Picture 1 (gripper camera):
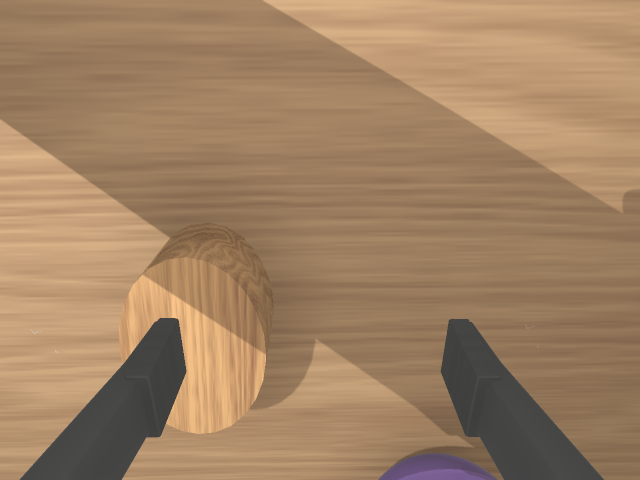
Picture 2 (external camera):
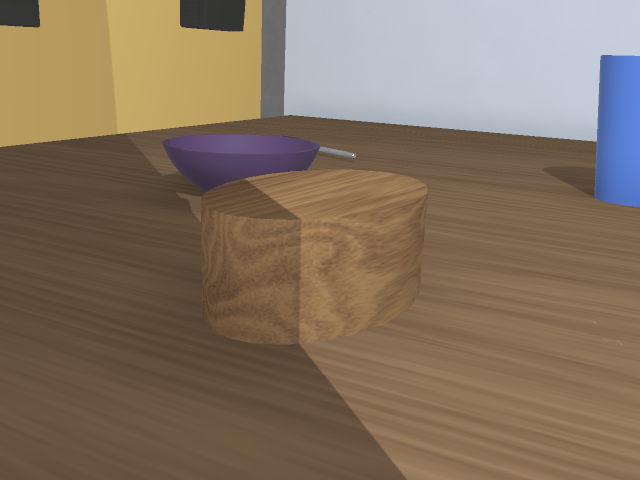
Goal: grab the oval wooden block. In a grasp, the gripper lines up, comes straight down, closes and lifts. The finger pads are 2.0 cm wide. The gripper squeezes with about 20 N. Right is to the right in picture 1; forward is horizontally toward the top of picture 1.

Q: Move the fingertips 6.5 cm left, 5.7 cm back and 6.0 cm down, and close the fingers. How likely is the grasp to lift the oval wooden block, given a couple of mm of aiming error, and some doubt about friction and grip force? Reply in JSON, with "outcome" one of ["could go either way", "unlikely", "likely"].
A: {"outcome": "likely"}
